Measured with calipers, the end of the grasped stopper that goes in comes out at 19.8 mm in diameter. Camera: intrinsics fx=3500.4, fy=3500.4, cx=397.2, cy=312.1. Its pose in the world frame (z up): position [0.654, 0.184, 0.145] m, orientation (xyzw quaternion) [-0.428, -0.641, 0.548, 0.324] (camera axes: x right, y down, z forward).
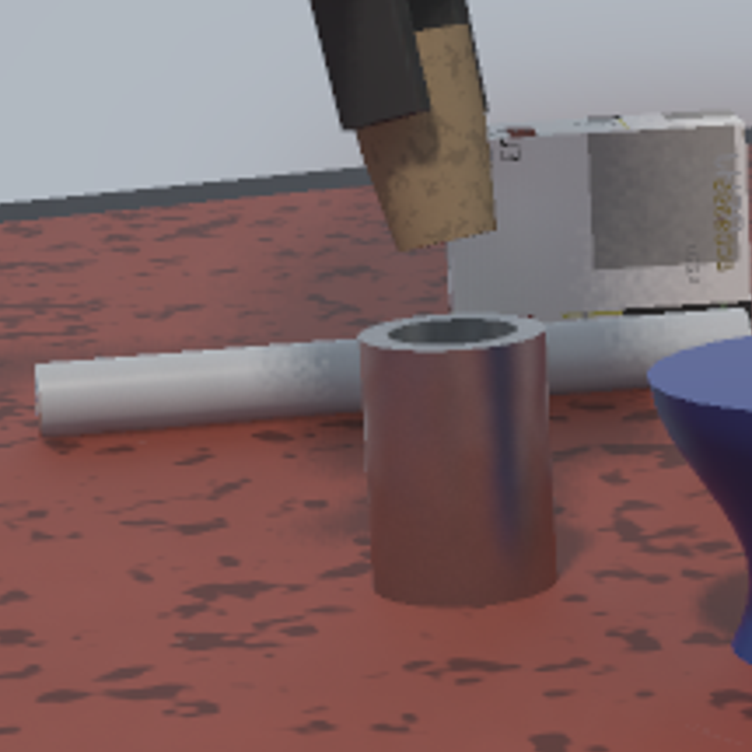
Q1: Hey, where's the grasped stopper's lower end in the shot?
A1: (447, 241)
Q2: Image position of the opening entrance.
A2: (452, 331)
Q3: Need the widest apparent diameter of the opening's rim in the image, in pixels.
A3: 130 px
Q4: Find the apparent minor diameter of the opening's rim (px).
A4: 25 px
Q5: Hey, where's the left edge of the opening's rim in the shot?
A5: (387, 334)
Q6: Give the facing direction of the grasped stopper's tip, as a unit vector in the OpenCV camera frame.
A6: [0.22, 0.97, 0.01]
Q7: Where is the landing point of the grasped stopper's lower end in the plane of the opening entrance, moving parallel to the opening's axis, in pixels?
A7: (452, 331)
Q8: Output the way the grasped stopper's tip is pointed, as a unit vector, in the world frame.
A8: [0.09, 0.23, -0.97]
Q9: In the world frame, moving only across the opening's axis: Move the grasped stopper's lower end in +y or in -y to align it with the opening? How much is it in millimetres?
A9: 0.0 mm
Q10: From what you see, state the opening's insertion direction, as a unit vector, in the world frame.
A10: [0.00, 0.00, -1.00]
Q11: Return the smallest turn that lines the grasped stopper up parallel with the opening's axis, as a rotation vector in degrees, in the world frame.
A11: [-13, 5, 0]
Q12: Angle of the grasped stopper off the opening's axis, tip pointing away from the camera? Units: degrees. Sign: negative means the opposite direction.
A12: -10.4
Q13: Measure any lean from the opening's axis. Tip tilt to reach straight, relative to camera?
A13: 10.4° away from the camera.
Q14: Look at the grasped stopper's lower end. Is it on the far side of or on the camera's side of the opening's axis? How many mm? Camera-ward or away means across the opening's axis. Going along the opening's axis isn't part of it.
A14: Hard to tell from this view: probably between 4.0 mm to the camera's side and 8.0 mm to the far side. I'd look again from closer, or from another side.
